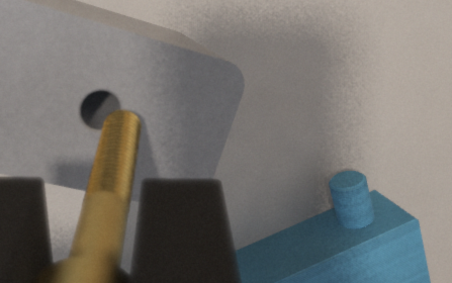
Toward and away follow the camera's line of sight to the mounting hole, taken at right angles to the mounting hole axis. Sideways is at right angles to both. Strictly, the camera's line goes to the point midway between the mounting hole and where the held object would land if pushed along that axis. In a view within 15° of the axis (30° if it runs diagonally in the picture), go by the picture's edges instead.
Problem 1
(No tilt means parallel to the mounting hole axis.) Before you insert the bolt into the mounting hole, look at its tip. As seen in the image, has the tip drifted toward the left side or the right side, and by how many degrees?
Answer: The right side, 19.3 degrees
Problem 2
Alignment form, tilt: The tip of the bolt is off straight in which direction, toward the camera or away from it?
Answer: The tip is off straight by 2.3° toward the camera.
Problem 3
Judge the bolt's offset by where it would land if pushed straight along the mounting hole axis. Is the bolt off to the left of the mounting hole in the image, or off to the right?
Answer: It's off to the right.
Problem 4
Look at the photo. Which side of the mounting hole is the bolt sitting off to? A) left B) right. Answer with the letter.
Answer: B
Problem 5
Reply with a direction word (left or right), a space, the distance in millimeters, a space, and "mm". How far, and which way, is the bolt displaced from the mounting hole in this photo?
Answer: right 2 mm
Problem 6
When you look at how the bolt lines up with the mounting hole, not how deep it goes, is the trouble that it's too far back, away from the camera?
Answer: Yes
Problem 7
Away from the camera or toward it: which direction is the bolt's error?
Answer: Away from the camera.
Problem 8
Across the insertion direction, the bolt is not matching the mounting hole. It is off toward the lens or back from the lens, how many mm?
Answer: Back from the lens, 3 mm.
